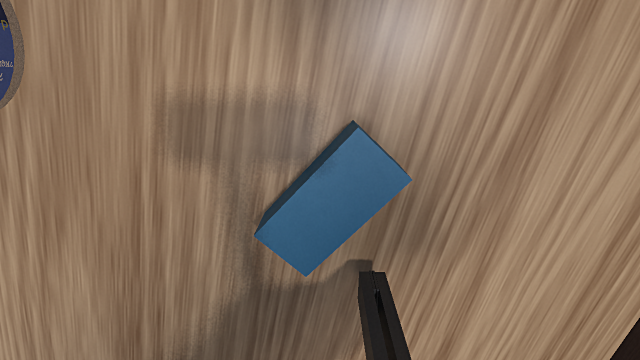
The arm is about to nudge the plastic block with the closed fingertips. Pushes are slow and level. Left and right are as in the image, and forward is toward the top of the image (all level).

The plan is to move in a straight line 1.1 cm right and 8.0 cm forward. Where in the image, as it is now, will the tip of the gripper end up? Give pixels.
[405, 135]

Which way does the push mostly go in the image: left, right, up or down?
up

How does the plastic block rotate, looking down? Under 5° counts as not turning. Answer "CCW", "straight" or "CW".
CCW

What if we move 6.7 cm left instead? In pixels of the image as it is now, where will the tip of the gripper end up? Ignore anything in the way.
[246, 281]

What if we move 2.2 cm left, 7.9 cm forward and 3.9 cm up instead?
[332, 158]
